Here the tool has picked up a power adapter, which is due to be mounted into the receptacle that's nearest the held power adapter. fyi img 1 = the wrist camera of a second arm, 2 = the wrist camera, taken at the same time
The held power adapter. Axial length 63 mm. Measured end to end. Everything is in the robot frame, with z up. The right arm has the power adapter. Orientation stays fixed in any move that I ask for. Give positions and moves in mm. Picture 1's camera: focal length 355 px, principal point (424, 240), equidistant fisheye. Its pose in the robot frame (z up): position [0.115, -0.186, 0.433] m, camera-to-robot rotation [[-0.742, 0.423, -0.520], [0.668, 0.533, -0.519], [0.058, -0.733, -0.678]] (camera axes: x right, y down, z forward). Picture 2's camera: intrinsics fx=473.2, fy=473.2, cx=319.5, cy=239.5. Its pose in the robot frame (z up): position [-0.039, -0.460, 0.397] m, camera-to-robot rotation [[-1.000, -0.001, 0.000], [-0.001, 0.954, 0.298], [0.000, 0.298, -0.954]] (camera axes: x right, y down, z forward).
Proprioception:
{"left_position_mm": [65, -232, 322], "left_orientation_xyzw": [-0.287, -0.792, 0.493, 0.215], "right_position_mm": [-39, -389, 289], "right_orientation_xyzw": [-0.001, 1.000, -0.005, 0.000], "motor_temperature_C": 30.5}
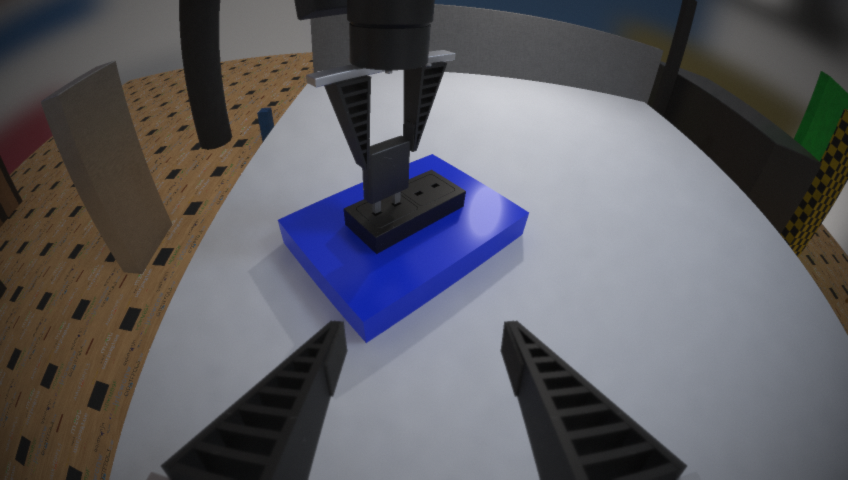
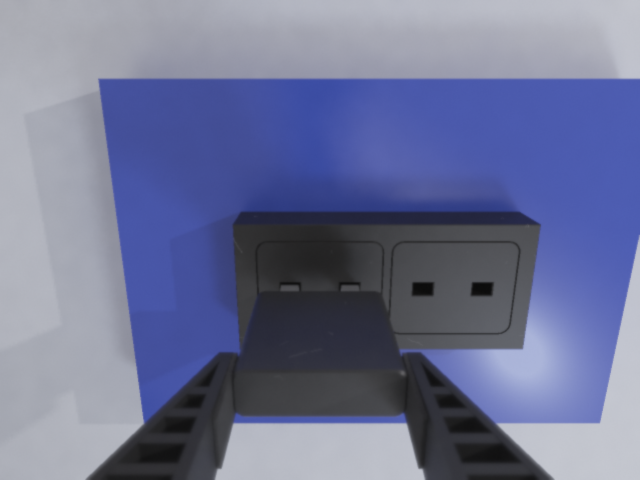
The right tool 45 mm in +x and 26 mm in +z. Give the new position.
[6, -389, 315]
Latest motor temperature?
30.5 C
